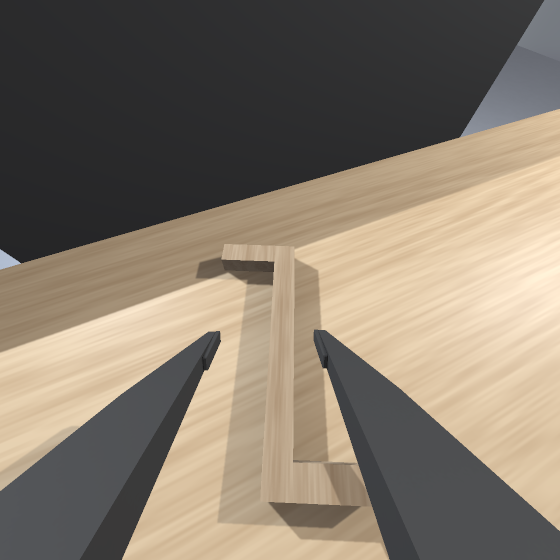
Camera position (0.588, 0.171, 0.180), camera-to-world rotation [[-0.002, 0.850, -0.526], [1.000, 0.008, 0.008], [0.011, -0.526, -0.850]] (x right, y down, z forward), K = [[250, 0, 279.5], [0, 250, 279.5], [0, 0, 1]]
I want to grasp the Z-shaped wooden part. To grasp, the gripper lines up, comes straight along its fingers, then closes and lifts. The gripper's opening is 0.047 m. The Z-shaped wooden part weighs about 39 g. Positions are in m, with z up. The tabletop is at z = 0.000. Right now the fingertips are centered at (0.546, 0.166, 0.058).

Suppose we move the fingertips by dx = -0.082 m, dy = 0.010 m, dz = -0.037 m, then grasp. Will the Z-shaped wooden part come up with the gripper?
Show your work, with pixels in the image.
Open fingertips: (255, 253) and (313, 252)
Their height above the table: 0.021 m
Way in: clear.
Between the pads: nothing. They close 0.004 m short of it.
Answer: No
